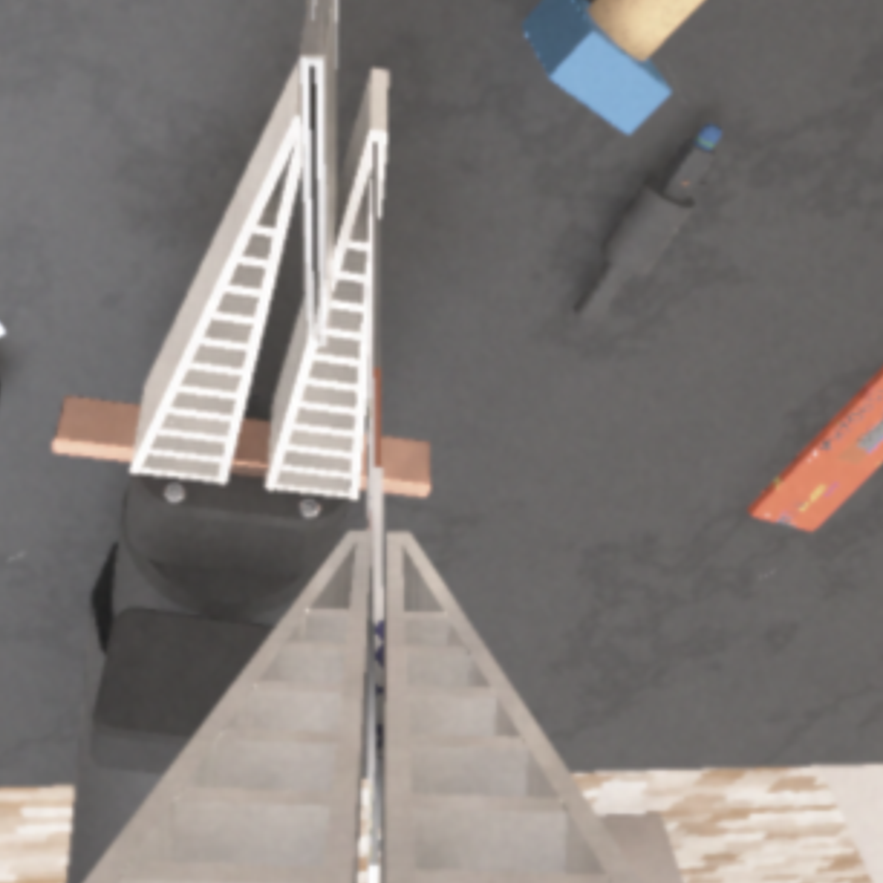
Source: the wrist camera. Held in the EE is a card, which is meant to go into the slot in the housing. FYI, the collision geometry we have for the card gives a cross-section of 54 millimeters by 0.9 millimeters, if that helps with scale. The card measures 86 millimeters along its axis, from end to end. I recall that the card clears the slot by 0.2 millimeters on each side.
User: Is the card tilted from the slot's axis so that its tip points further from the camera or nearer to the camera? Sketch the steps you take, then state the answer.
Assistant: Tip at (371, 267)
50 mm back along its center line: (373, 547)
If it were straight, that would be at (366, 512)
The difference has a component of 39.0 px further from the camera
At about 5.0 px/mm, that's 39.0 / 5.0 = 7.8 mm
Its rear end leans asin(7.8 / 50) = 9° that way, so its tip points nearer to the camera
Answer: Nearer
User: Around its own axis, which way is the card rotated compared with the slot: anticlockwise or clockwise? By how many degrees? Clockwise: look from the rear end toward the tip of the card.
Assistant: 0 degrees
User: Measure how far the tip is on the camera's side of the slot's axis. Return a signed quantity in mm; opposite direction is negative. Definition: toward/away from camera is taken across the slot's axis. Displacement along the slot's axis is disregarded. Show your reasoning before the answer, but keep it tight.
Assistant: Tip at (371, 267), slot at (314, 215)
Gap along the axis ≈ 4.4 mm
Pushed straight in, it lands at (372, 251)
Its miss has a component of 32.3 px further from the camera
Scale that way ≈ 4.94 px/mm
Offset = 32.3 / 4.94 = 6.5 mm
Answer: -6.5
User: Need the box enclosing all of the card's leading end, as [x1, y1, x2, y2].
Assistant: [366, 147, 377, 365]
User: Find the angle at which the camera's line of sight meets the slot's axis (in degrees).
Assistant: 36 degrees
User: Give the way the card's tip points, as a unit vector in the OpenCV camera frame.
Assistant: [-0.01, -0.73, 0.68]
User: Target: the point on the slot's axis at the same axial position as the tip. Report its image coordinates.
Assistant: (313, 231)
